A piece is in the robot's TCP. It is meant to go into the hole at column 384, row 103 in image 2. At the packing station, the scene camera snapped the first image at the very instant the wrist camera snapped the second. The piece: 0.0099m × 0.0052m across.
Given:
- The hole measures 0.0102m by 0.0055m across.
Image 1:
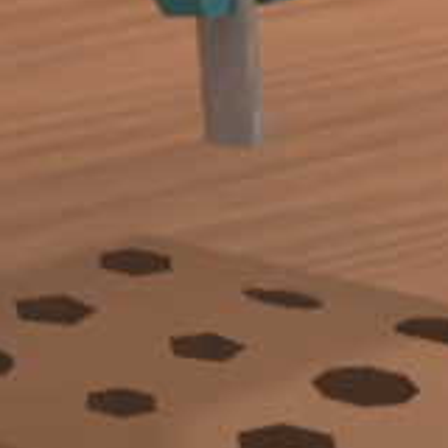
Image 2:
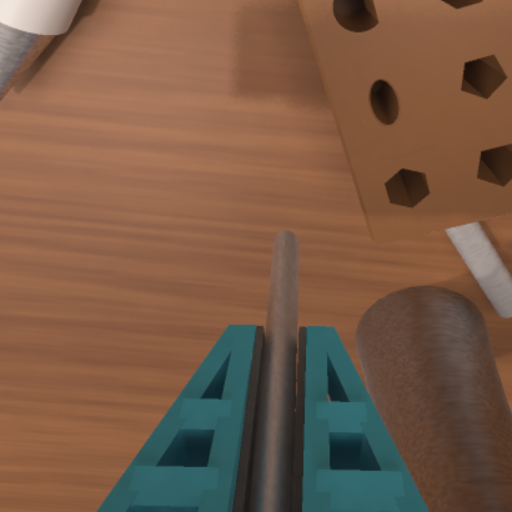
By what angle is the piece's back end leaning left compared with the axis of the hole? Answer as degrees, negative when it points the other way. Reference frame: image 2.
0

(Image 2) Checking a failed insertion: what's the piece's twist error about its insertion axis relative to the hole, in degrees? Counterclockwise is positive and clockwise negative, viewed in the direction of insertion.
-17°

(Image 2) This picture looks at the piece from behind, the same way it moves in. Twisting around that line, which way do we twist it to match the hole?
Counterclockwise.

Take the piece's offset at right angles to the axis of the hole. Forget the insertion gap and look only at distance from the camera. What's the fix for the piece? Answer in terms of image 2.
Move it toward the camera.

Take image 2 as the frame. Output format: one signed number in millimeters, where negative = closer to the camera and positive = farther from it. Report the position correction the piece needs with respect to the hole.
-26

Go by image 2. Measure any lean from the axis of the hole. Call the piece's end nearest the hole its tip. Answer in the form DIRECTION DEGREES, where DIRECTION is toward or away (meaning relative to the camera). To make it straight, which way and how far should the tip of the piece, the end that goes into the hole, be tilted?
away 9

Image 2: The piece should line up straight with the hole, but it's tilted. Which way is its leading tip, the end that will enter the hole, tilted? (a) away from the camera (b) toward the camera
b
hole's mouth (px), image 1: (282, 296)
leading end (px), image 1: (235, 141)
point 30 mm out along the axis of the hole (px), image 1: (297, 61)
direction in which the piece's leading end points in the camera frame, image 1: [0.08, 0.96, 0.26]
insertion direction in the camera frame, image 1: [-0.05, 0.93, 0.36]
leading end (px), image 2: (286, 247)
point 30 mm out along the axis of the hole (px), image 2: (423, 189)
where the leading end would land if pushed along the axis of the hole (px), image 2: (289, 219)
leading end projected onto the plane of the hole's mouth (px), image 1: (231, 203)
